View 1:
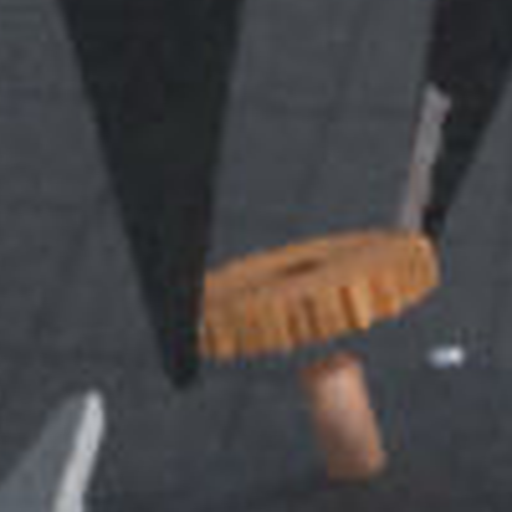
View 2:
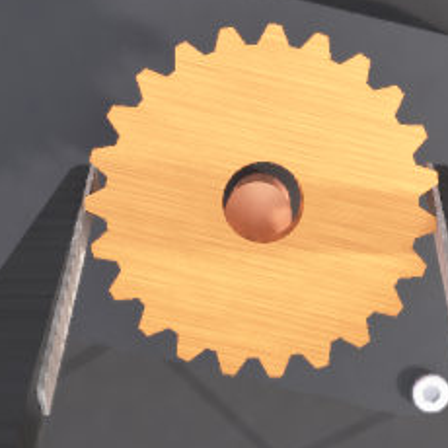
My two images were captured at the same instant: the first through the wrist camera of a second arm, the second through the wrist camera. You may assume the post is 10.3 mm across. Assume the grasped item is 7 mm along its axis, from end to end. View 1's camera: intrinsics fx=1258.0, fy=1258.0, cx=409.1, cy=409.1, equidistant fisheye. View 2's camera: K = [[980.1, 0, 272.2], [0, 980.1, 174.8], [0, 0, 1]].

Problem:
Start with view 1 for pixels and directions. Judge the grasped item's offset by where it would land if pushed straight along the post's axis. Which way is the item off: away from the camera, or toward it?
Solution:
away

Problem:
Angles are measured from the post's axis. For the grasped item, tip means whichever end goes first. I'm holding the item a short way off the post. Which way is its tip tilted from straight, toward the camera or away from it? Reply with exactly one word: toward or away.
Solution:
toward

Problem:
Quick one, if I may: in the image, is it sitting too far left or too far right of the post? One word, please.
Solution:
left

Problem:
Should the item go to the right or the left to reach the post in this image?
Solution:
The right

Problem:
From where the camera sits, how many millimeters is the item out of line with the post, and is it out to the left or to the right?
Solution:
1.3 mm, to the left
